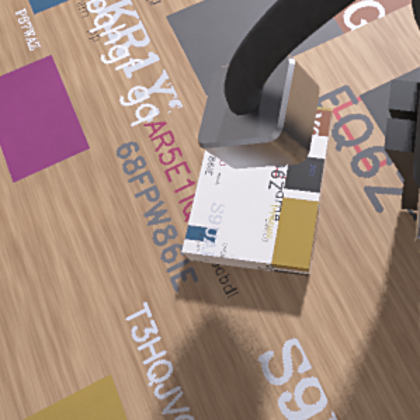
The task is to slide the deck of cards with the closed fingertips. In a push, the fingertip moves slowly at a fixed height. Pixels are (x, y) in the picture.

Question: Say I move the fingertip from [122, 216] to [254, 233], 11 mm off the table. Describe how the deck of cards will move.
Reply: It slides, and turns counterclockwise by about 35° (seen from above).
